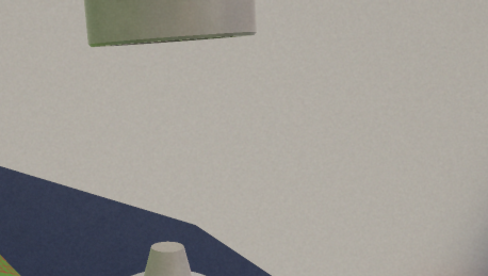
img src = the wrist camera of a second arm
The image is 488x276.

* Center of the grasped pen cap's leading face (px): [172, 41]
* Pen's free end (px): [167, 246]
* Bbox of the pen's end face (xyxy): [151, 241, 183, 252]
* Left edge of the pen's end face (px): [151, 246]
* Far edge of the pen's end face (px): [167, 241]
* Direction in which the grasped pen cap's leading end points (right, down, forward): [0.07, 0.96, 0.26]

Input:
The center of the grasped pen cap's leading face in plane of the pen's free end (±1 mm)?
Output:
No
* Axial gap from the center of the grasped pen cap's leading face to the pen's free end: 23.9 mm
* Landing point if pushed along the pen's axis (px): [173, 251]

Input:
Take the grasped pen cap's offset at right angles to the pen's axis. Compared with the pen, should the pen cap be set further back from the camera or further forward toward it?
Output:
Further back

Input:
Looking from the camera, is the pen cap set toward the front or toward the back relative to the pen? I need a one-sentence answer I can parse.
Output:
It is set toward the front.

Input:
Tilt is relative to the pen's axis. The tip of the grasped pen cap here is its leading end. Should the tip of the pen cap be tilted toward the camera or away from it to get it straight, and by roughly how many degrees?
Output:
Away from the camera, 4°

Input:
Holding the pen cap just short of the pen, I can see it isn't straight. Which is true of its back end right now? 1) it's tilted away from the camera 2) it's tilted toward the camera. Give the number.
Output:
1
